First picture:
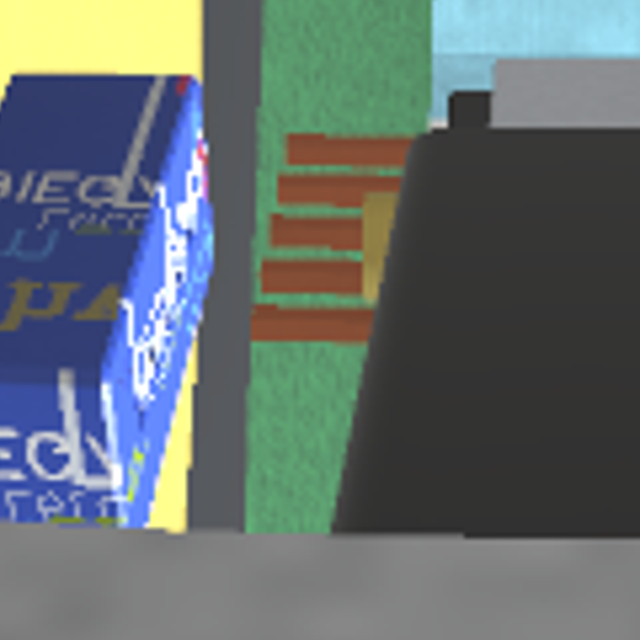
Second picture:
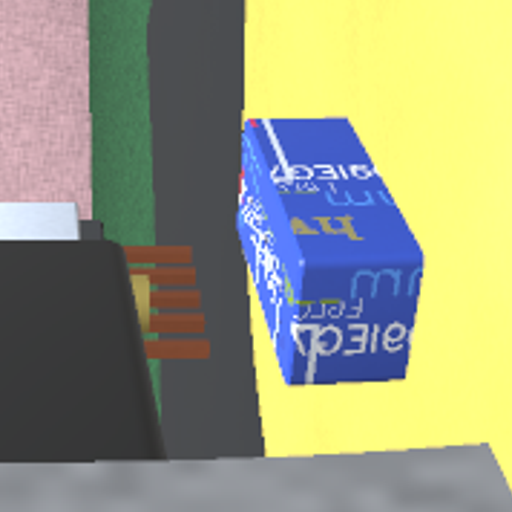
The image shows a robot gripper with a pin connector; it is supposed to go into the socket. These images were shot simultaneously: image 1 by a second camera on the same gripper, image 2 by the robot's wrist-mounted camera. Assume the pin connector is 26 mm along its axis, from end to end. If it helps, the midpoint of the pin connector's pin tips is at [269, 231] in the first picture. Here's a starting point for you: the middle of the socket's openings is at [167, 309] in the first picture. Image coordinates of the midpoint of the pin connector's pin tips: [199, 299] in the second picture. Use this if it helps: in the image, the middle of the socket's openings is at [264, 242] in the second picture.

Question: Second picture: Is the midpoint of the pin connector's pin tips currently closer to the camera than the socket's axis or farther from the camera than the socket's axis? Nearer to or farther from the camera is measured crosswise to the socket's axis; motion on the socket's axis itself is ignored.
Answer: Farther
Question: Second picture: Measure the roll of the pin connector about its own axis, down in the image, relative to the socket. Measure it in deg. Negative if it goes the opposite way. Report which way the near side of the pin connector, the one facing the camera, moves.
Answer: +1
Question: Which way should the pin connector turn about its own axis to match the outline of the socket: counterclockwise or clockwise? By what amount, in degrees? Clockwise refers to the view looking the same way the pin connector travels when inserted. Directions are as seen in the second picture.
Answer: 1° counterclockwise
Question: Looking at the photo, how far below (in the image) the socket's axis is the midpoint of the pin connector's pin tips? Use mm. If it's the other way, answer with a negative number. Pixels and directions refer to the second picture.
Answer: +6
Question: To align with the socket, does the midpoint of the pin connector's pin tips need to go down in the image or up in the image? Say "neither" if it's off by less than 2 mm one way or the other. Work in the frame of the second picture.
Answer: Up
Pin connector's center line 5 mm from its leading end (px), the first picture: [350, 232]
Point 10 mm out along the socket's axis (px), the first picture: [322, 313]
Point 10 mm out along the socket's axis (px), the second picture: [177, 243]
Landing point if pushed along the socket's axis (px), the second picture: [260, 297]
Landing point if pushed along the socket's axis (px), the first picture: [155, 228]
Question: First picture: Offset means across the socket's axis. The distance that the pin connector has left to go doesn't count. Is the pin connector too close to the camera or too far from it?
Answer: Too close
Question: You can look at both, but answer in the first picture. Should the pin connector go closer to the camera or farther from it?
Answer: Farther
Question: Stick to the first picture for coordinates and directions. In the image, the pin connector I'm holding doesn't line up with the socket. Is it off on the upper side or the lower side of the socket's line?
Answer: upper
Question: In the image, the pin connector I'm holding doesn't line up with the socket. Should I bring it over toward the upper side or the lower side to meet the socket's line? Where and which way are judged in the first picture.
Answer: lower
